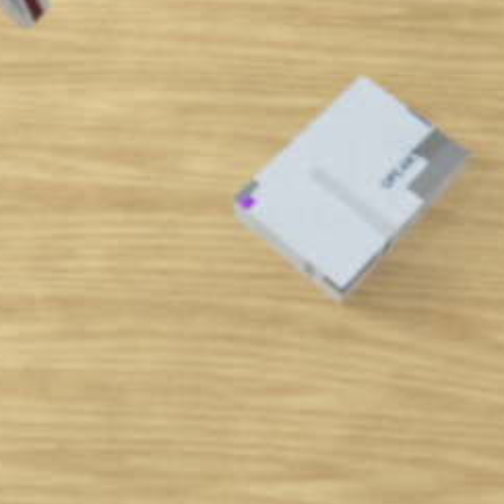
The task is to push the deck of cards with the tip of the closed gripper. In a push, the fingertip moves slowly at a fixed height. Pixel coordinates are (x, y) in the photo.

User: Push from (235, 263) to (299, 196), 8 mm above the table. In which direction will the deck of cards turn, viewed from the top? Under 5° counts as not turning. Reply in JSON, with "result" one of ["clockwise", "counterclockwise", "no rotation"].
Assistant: {"result": "clockwise"}
